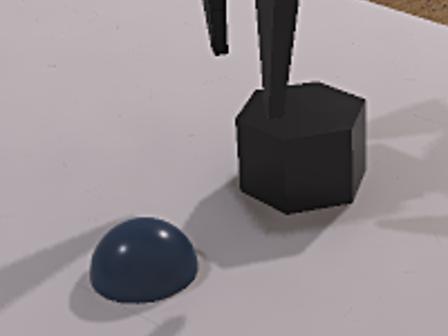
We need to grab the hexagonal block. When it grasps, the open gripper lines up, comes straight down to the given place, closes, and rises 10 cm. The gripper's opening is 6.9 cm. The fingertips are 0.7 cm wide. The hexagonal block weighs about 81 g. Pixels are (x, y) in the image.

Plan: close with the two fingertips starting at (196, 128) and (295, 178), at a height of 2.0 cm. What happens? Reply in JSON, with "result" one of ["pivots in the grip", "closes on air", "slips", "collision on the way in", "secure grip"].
{"result": "slips"}
